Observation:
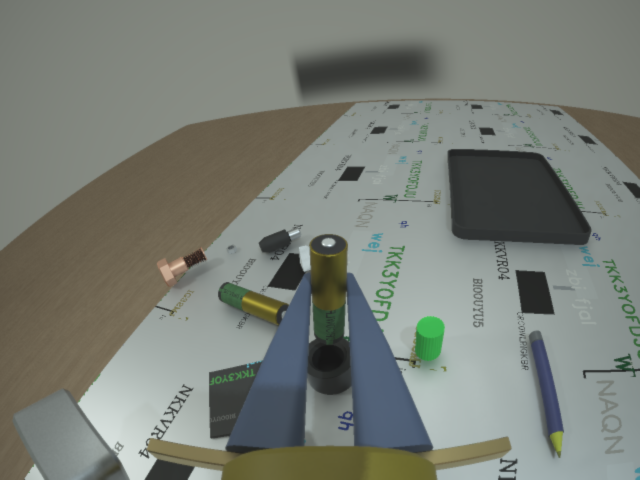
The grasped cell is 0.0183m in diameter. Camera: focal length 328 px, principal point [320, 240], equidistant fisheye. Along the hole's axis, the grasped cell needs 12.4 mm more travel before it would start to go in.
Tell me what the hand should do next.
Tilt the grasped cell's upper end 8.3 degrees left, pivoting on its leading end. Move the grasped cell 4.4 mm left and 7.2 mm toward the camera. Then slide it straight in.
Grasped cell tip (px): [329, 332]
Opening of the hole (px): [327, 355]
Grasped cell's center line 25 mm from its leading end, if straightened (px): [322, 304]
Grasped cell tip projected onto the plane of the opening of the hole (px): [332, 345]
